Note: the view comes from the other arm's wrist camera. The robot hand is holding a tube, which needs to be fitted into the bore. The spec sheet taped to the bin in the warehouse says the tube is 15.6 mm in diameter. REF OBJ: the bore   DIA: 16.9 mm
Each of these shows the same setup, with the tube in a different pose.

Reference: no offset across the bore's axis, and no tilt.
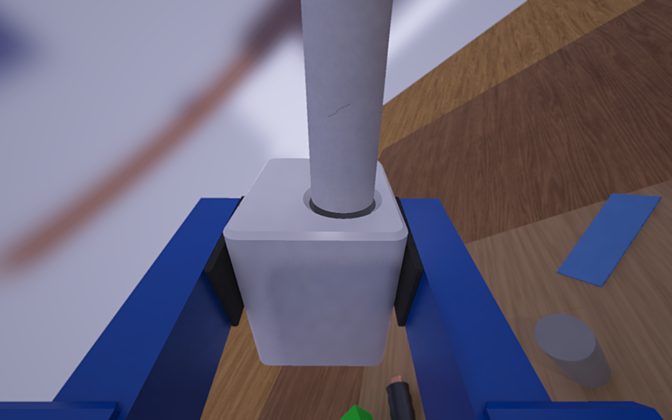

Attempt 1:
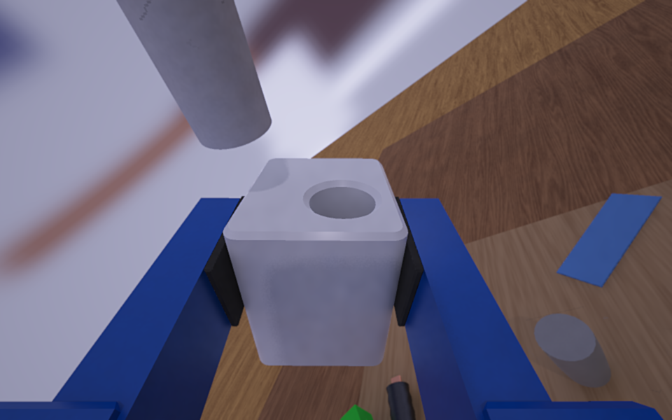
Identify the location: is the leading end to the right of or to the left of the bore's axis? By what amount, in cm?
Left, 2.28 cm
